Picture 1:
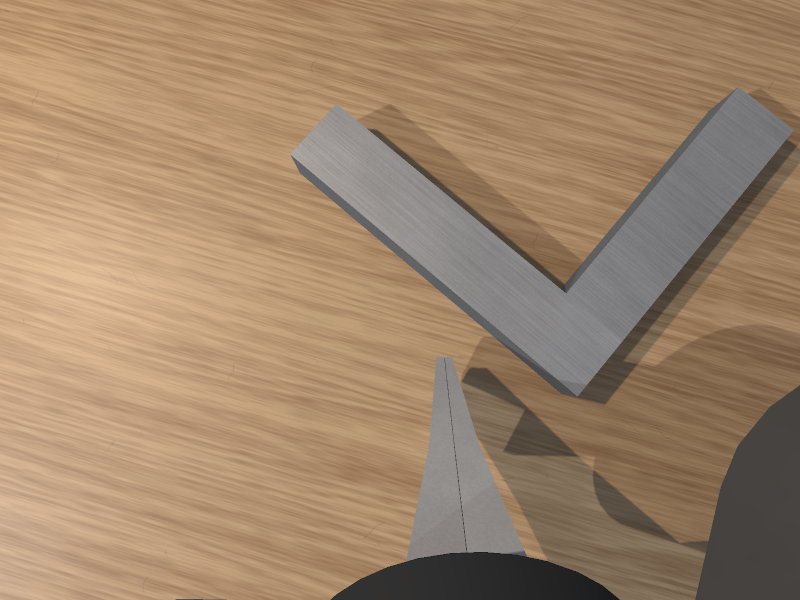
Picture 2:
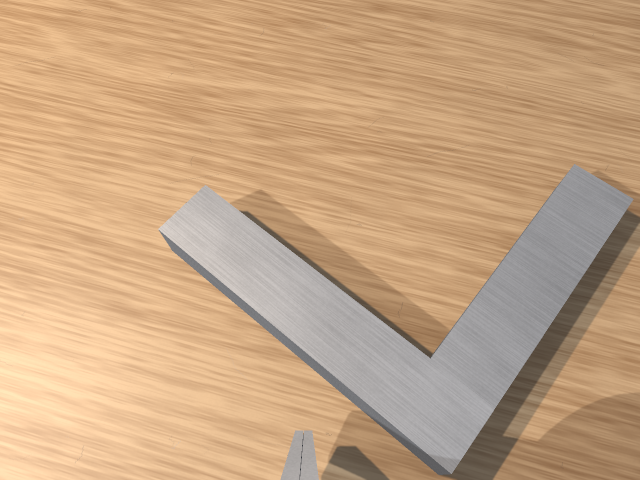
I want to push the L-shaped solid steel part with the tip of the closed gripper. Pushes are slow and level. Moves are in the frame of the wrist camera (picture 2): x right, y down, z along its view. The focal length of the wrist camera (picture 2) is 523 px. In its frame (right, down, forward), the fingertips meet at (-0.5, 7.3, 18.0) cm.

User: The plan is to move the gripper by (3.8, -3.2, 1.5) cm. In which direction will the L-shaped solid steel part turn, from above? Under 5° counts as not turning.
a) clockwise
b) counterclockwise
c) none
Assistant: b
